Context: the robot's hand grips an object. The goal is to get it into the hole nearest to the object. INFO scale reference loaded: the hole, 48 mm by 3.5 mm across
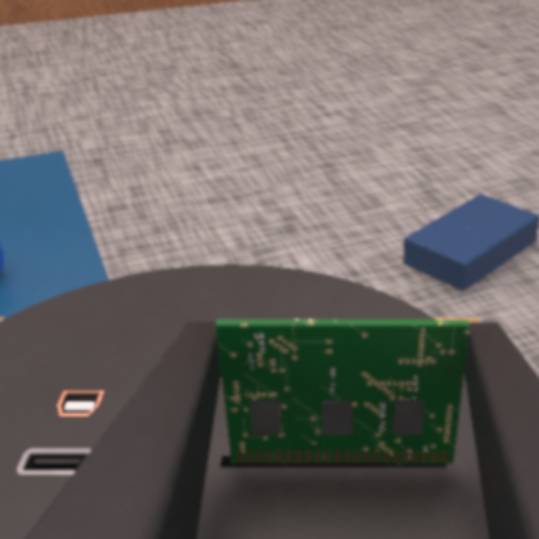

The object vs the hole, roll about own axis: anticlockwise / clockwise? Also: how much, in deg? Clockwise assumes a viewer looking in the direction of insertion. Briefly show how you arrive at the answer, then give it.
Across its lower end, its midline runs from (233, 460) to (451, 461)
Matched to the hole, that would run from (233, 460) to (451, 461)
So it's rolled about 0°
So: 0 degrees
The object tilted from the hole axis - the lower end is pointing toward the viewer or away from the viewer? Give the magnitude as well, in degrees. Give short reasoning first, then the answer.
Lower end at (342, 461)
30 mm back along its center line: (342, 354)
If it were straight, that would be at (342, 345)
The difference has a component of 8.4 px toward the viewer
At about 3.26 px/mm, that's 8.4 / 3.26 = 2.6 mm
Its top leans asin(2.6 / 30) = 5° that way, so its lower end points away from the viewer
So: 5 degrees away
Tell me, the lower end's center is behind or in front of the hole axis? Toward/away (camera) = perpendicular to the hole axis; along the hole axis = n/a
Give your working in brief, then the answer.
Lower end at (342, 461), hole at (333, 461)
Gap along the axis ≈ 3.0 mm
Pushed straight in, it lands at (342, 471)
Its miss has a component of 10.2 px toward the viewer
Scale that way ≈ 3.47 px/mm
Offset = 10.2 / 3.47 = 2.9 mm
So: in front
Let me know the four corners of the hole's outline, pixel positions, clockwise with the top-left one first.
(221, 455), (445, 455), (446, 467), (219, 467)
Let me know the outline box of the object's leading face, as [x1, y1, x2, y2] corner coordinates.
[233, 457, 451, 464]
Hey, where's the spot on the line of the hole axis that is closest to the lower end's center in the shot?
(333, 450)
